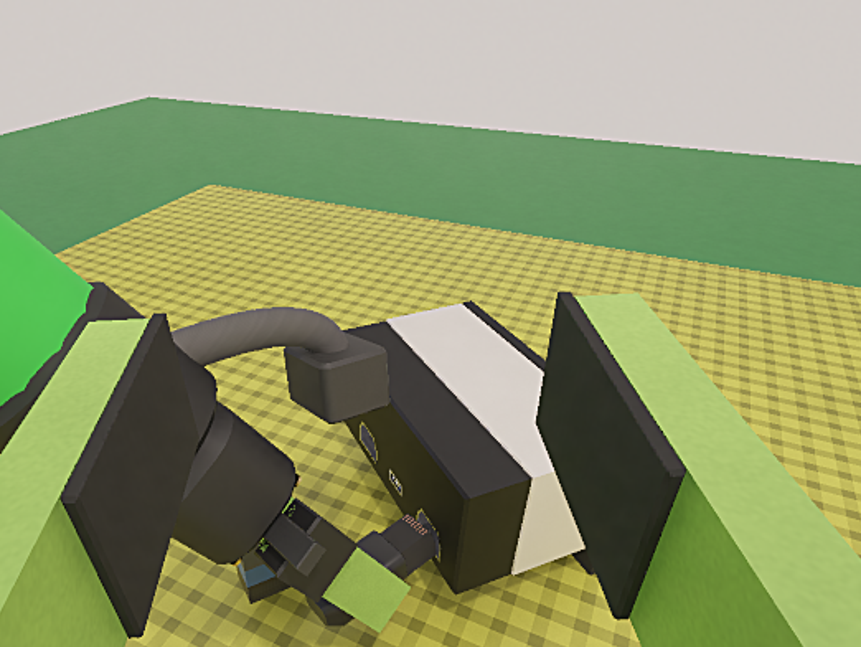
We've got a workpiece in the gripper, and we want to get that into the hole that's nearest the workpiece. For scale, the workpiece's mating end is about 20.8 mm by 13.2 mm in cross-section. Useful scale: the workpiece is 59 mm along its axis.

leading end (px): (419, 531)
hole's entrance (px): (428, 532)
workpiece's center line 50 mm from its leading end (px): (332, 596)
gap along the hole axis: 4.6 mm
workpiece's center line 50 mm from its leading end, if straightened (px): (316, 565)
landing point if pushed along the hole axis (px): (428, 528)
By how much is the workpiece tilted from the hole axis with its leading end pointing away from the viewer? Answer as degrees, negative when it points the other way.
4
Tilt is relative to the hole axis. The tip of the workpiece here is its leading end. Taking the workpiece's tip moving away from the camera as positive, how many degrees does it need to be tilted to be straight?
-4°
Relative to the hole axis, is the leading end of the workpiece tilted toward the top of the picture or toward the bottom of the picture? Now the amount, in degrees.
up, 16°
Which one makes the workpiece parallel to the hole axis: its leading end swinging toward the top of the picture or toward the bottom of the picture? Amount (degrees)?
down, 16°
